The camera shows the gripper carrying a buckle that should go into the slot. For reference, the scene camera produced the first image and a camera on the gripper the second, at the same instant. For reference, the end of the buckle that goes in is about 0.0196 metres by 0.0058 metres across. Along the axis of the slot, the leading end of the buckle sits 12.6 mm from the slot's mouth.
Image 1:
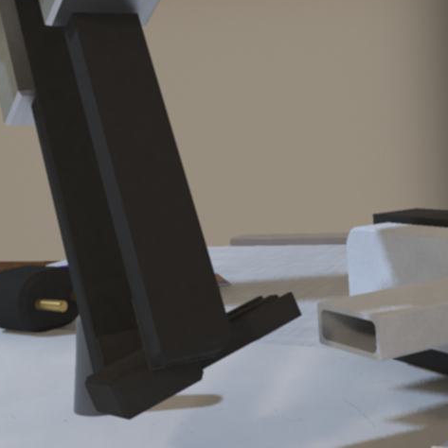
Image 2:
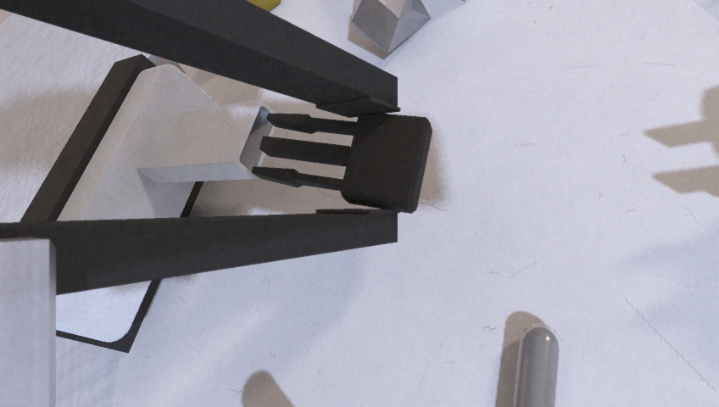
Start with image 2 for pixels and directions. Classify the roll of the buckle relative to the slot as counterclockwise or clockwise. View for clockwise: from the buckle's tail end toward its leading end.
Counterclockwise
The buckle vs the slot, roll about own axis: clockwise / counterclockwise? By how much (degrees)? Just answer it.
12° counterclockwise
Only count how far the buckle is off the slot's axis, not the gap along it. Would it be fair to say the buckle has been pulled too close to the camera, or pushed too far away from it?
pulled
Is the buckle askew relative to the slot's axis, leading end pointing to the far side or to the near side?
Near side
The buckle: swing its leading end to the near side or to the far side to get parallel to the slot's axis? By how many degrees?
12° to the far side
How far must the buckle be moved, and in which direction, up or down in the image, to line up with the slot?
2 mm up
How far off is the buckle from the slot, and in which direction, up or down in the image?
2 mm down
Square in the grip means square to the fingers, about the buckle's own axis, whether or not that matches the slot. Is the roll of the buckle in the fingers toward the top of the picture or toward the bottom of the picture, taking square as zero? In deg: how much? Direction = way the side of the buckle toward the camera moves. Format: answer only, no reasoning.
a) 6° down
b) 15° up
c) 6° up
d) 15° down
b
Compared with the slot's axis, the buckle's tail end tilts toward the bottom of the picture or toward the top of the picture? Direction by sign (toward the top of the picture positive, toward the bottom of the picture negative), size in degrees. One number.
-11
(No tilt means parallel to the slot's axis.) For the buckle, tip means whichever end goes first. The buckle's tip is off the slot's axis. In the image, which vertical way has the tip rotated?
Up
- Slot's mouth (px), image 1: (347,330)
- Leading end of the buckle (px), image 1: (279,305)
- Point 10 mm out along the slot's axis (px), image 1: (311,338)
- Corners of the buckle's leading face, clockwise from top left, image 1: (258,295), (291,291), (302,315), (268,318)
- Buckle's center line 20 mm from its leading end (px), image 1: (205,344)
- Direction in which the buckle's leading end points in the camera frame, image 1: [0.80, -0.35, 0.48]
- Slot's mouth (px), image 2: (257,138)
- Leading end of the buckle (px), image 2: (264,146)
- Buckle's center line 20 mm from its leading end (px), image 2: (330,154)
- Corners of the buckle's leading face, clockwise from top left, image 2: (268,112), (277,121), (261,179), (251,172)
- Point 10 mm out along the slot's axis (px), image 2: (281,135)
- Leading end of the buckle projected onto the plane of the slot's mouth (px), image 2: (233,149)
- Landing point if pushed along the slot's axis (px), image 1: (324,296)
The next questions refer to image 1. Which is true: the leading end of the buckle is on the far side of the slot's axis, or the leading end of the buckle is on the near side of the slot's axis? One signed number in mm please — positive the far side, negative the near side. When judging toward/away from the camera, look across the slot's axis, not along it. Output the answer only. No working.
6
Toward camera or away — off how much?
6 mm away from the camera.
